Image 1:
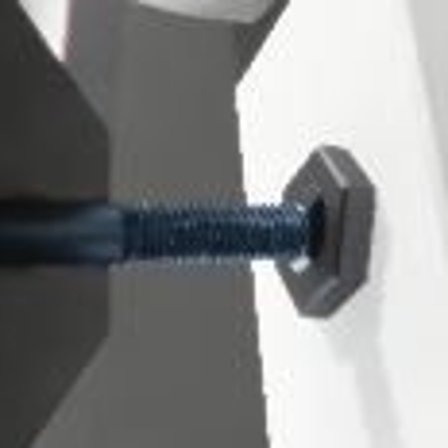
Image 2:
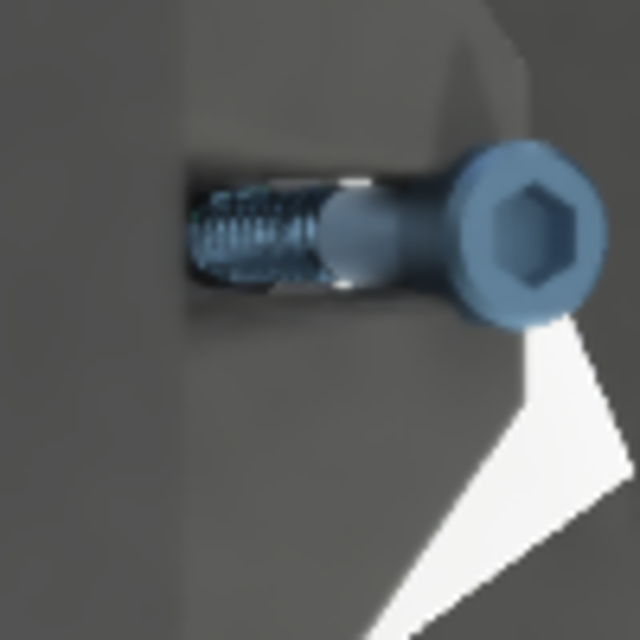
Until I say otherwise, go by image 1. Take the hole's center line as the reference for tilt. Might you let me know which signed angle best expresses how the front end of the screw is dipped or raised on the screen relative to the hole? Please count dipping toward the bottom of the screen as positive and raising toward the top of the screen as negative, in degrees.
-6.1°

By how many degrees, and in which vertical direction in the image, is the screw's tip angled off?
6.1° up

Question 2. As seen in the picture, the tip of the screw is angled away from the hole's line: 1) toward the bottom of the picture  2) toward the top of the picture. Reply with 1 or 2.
2
